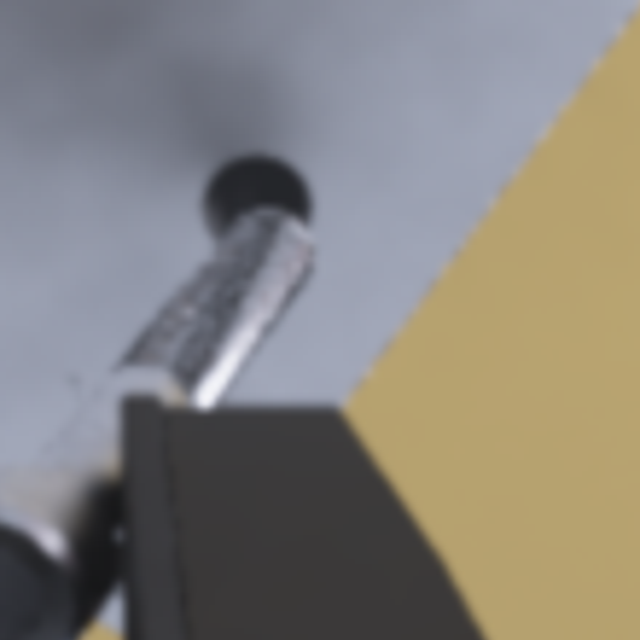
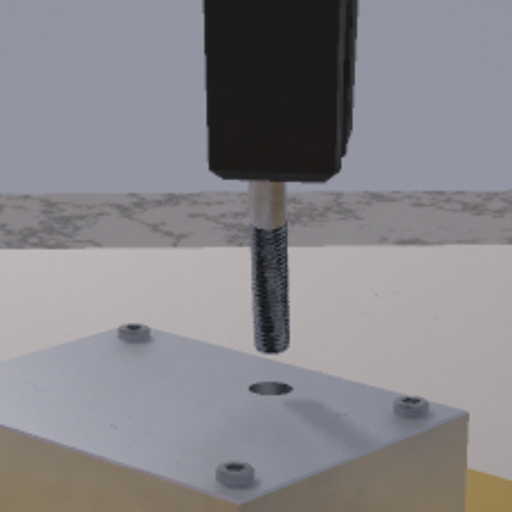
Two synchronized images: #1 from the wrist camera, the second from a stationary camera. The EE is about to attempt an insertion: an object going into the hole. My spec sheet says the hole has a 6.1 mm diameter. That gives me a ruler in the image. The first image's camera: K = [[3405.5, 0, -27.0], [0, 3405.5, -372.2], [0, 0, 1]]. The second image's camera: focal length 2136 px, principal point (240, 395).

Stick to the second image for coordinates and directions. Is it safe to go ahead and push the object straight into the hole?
No. Tilt the object's back end 2 degrees right and 21 degrees away from the camera, pivoting on its tip. Then guide it straight in.
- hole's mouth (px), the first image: (256, 207)
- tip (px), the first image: (271, 252)
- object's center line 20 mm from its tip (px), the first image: (147, 408)
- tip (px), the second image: (271, 344)
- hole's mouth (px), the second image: (270, 388)
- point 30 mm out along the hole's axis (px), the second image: (274, 171)
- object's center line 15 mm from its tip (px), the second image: (269, 254)
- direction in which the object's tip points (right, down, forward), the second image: [0.03, 0.77, 0.63]
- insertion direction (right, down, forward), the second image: [-0.01, 0.95, 0.31]
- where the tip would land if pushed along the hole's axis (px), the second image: (271, 387)
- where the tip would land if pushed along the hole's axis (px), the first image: (262, 208)
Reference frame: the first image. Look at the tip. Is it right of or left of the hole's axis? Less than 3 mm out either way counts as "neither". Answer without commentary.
neither
